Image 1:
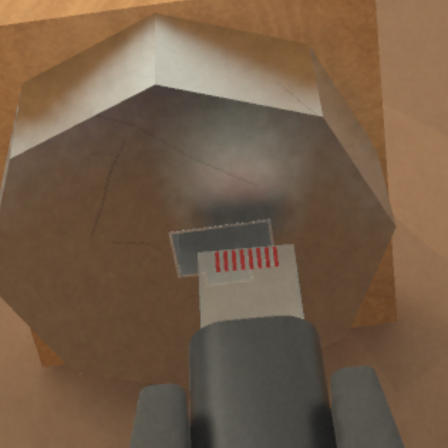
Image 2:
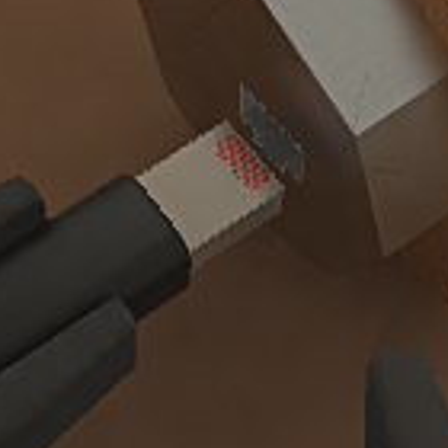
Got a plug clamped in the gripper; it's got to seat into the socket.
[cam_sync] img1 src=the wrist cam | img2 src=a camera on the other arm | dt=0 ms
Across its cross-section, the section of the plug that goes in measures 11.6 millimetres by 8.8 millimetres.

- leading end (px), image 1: (247,266)
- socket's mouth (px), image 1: (223,248)
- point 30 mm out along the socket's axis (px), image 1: (236,438)
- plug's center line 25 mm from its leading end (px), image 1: (262,428)
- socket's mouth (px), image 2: (270,133)
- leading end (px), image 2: (254,165)
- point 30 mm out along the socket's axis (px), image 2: (76,260)
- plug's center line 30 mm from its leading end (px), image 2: (55,296)
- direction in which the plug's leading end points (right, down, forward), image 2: [0.81, -0.49, 0.31]
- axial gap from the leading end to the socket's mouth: 4.9 mm
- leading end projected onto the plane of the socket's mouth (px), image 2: (285,145)
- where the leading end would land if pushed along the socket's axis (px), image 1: (244,240)
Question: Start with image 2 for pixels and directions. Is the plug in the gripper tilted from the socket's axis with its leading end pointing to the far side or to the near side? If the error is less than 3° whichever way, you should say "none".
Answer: none
